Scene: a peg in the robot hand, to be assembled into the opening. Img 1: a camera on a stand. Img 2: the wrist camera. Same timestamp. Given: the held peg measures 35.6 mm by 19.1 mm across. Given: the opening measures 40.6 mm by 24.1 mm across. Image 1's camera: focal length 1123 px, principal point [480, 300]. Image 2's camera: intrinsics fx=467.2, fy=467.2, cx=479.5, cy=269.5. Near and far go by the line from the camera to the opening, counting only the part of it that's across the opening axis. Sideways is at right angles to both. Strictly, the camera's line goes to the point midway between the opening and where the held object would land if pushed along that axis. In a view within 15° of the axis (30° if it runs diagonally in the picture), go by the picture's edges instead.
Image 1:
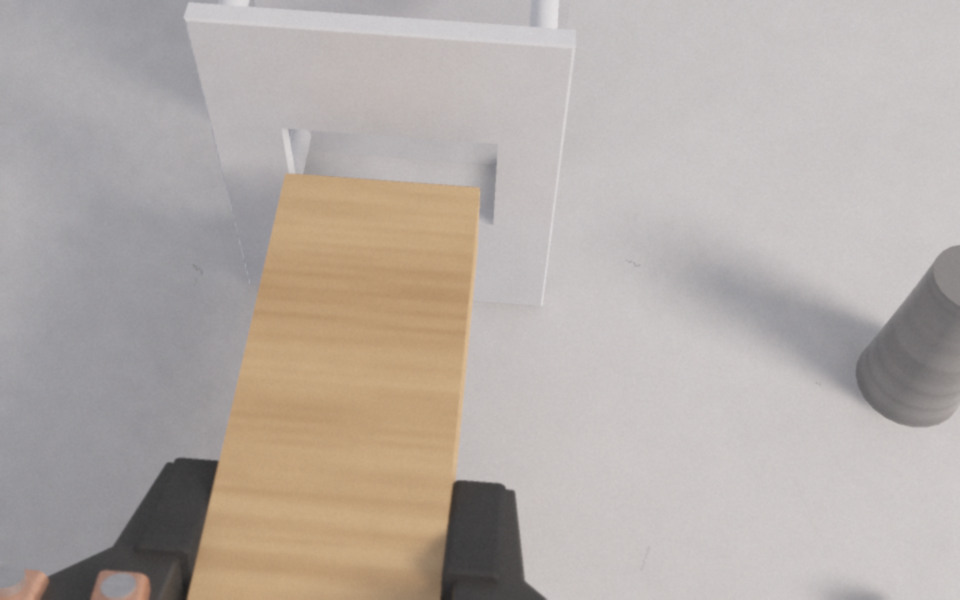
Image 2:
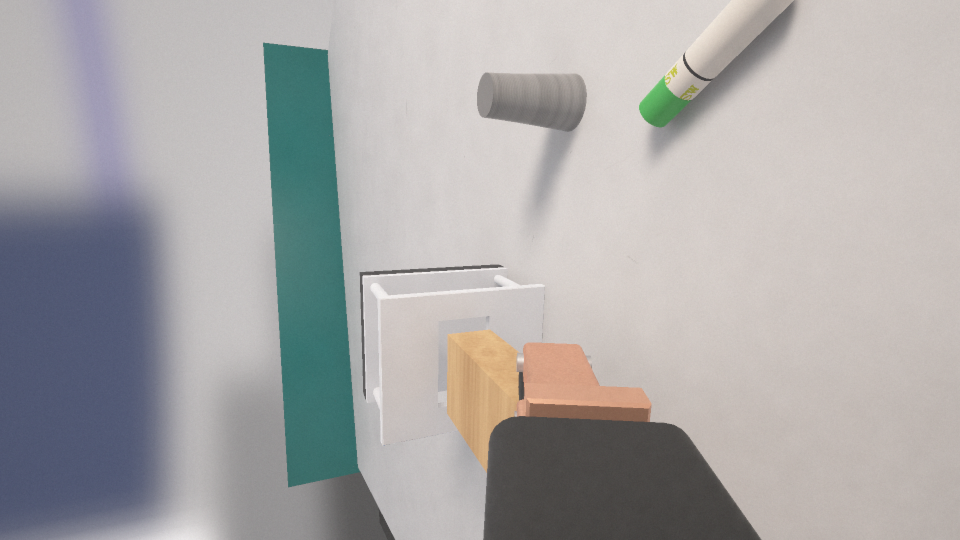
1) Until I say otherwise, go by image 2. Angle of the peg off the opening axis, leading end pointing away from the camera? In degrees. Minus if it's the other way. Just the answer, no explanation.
0
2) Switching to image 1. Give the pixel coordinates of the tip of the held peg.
[385, 209]
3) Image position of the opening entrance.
[391, 178]
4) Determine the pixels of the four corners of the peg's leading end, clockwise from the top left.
[293, 173], [474, 186], [472, 242], [302, 229]
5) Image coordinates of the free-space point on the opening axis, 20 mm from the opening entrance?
[379, 260]
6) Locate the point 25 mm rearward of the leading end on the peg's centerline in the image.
[368, 318]
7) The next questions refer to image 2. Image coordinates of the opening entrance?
[463, 361]
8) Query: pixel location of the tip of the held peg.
[467, 370]
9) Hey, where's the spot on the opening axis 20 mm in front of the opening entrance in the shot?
[480, 379]
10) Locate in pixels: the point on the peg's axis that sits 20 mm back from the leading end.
[485, 390]
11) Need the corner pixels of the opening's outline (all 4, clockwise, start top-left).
[438, 321], [489, 316], [487, 399], [438, 407]
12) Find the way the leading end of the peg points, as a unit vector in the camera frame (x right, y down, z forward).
[-0.38, -0.19, 0.91]
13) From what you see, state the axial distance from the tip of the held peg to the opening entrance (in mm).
9
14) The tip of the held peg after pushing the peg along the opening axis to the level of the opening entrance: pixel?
[460, 362]
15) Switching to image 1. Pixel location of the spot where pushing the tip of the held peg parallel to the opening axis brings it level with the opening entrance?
[391, 172]
